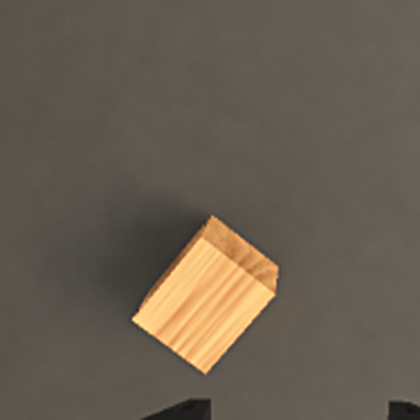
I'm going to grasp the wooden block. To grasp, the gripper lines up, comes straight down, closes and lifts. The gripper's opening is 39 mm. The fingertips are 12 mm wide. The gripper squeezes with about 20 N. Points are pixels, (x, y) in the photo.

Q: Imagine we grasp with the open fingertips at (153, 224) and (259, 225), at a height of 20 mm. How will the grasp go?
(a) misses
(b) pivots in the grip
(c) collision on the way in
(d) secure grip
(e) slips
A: e
